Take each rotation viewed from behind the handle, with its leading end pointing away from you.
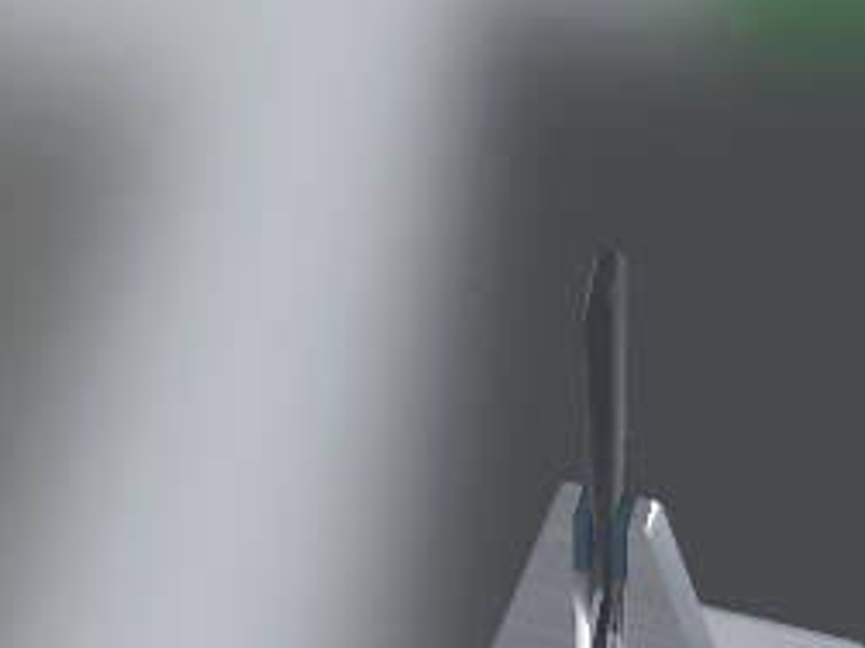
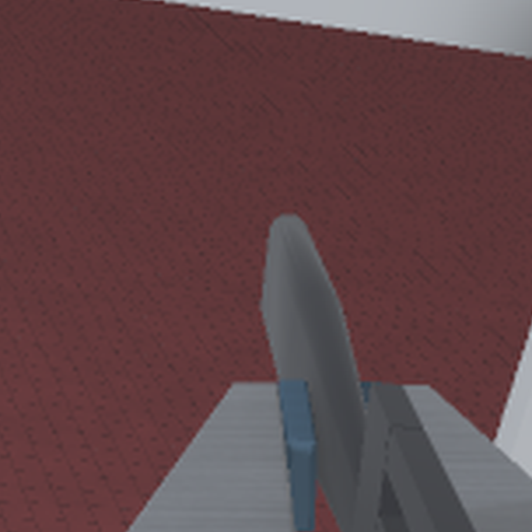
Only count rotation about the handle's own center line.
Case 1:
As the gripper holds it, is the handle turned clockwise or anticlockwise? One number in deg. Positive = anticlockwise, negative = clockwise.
-5.4
